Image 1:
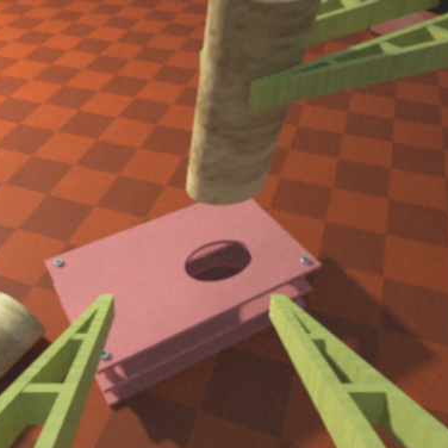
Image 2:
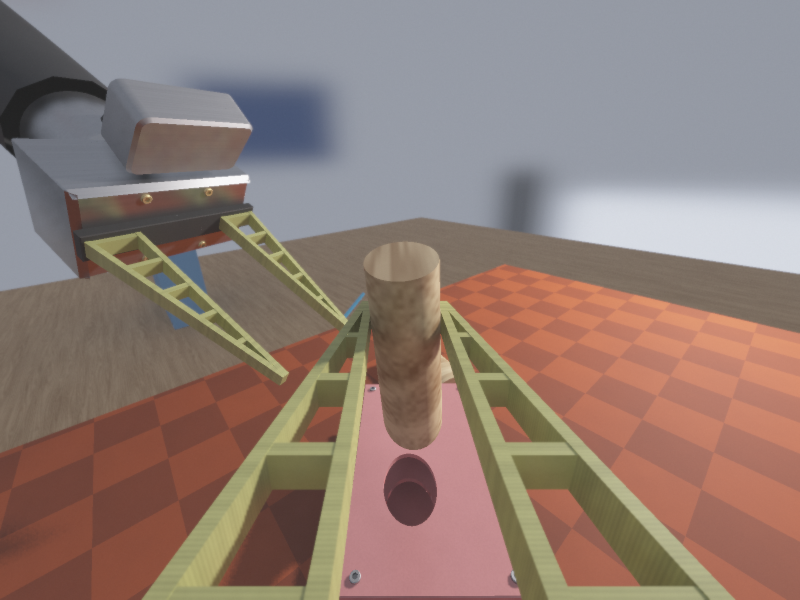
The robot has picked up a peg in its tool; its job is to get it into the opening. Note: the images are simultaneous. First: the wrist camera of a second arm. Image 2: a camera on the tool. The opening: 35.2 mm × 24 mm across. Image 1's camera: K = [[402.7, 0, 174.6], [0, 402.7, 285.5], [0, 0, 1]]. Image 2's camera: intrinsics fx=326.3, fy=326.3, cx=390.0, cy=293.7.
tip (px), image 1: x=226, y=184
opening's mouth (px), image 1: x=218, y=260
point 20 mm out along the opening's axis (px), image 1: x=222, y=228
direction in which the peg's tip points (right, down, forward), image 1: [-0.08, 0.62, 0.78]
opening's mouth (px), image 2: x=410, y=485
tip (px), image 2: x=412, y=412
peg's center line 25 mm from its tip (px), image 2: x=408, y=362
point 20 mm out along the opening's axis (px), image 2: x=409, y=453
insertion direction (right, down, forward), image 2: [0.03, 0.92, 0.38]
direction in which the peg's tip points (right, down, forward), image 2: [0.08, 0.89, 0.44]
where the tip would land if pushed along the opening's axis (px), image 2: x=412, y=487
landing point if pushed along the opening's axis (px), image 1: x=218, y=257
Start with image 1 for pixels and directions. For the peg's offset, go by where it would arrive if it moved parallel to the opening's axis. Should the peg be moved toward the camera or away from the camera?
toward the camera
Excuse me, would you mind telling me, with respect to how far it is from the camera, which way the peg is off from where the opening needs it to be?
Too far from the camera
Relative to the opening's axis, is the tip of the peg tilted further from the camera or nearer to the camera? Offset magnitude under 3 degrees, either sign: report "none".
none
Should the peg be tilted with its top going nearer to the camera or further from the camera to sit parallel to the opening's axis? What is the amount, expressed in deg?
0 degrees
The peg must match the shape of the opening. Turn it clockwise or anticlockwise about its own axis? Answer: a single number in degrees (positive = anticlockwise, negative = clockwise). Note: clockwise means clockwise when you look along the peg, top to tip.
-1
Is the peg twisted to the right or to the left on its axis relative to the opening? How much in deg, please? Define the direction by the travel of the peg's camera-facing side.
right, 1 degree
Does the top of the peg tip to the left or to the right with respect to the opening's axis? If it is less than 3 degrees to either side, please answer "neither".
right
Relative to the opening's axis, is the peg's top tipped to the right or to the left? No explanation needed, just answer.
right
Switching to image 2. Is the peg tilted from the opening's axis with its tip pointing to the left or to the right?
right
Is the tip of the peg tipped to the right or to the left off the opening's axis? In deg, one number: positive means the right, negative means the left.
+3
